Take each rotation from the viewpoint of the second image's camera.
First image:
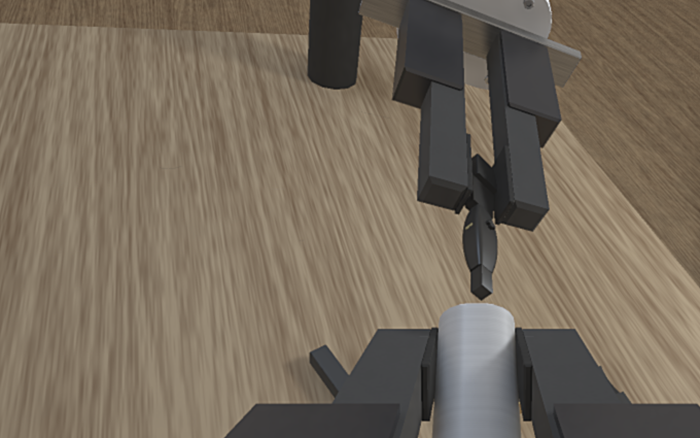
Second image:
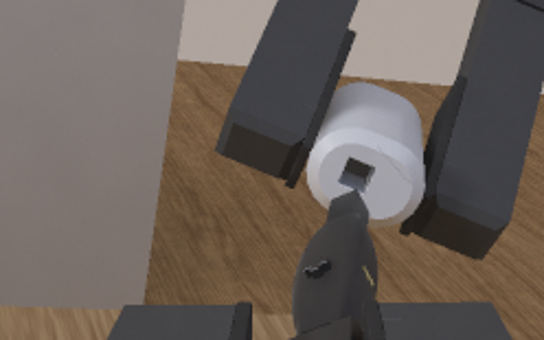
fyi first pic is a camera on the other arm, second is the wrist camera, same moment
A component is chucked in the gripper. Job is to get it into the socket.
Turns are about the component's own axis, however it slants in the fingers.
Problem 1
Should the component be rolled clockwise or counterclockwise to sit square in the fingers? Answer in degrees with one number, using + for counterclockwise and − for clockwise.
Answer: -25.9
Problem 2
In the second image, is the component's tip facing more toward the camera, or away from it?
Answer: away
